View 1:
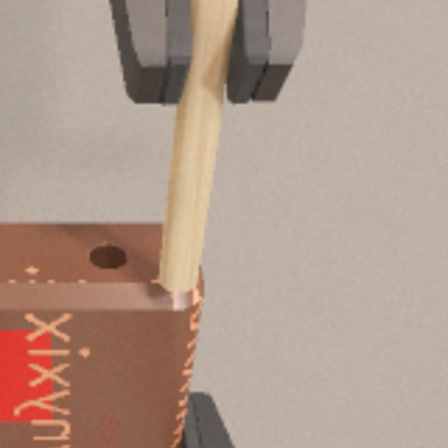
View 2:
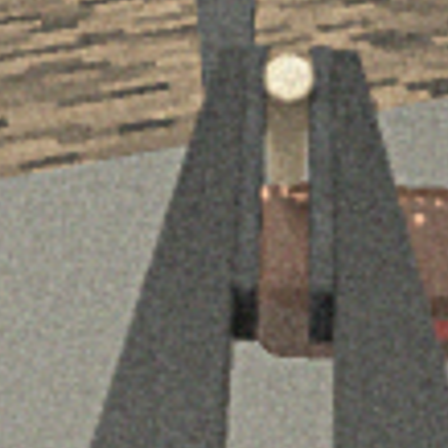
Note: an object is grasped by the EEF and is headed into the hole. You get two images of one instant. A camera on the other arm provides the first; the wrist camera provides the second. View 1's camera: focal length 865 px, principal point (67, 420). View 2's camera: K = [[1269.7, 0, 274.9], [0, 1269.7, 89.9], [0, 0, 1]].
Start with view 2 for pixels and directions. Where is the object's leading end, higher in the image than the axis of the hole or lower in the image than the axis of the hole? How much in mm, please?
7.5 mm higher

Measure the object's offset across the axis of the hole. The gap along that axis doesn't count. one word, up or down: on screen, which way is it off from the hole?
up

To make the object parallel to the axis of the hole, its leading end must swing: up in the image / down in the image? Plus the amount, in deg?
0°
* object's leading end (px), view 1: (177, 279)
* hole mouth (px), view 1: (108, 255)
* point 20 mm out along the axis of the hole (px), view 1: (115, 95)
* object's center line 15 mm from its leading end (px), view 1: (192, 159)
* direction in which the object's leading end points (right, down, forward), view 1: [0.00, 0.66, 0.76]
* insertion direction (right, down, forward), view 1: [0.00, 0.66, 0.76]
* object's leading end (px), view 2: (286, 170)
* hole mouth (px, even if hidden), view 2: (345, 236)
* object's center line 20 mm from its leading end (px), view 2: (287, 121)
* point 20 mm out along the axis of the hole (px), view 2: (354, 197)
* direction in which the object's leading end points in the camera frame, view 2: [0.00, 0.31, 0.95]
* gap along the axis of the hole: 2.3 mm
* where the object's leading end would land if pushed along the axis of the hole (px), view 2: (286, 175)
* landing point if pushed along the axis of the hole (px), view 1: (175, 296)
